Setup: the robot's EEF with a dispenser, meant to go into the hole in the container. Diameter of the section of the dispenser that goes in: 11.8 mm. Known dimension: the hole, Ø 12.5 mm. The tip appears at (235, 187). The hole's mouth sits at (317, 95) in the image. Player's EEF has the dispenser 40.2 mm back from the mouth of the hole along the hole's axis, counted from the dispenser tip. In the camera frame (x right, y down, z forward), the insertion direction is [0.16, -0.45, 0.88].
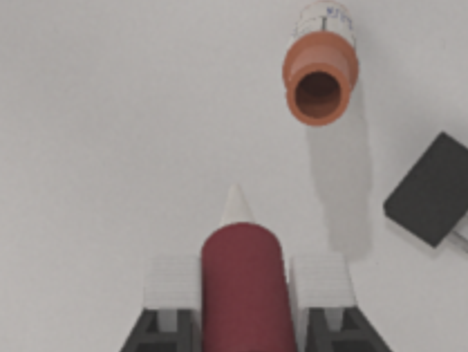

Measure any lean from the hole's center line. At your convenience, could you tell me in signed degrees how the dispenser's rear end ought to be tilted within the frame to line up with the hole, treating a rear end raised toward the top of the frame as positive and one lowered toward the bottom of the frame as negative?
+13°

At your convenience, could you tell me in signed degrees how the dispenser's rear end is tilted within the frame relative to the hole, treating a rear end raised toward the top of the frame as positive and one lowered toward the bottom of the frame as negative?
-13°

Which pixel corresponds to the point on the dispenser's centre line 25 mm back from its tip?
(240, 251)

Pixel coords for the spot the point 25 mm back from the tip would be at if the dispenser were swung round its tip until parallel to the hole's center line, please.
(222, 227)

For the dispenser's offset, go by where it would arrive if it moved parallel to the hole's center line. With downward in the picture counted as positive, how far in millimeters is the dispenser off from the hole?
+13 mm

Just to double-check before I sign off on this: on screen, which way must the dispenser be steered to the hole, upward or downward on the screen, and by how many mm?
Upward, 13 mm

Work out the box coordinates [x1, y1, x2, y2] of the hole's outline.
[294, 71, 341, 118]

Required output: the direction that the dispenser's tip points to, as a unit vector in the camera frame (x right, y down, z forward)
[0.00, -0.64, 0.77]

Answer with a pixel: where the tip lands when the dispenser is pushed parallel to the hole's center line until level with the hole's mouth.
(251, 140)

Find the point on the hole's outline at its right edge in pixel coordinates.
(341, 95)

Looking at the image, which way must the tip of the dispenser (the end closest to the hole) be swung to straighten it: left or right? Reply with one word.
right

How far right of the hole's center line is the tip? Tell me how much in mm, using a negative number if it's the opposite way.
-17
